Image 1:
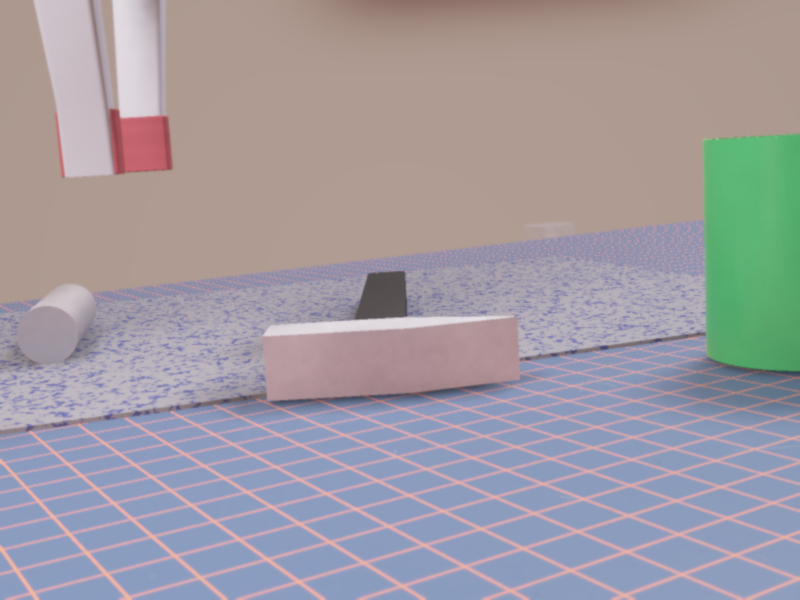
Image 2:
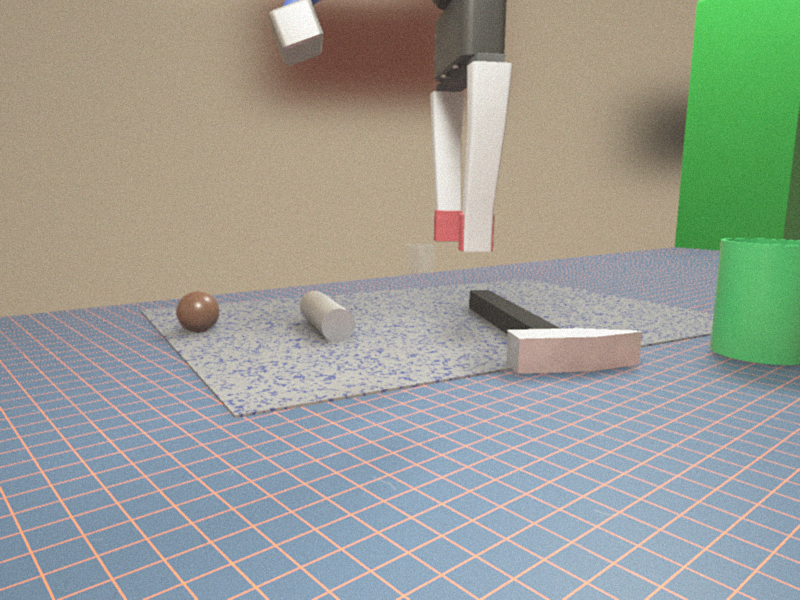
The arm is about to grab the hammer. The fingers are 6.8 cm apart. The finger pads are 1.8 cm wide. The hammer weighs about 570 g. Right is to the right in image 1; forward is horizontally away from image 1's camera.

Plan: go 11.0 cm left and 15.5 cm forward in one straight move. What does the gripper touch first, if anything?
Nothing
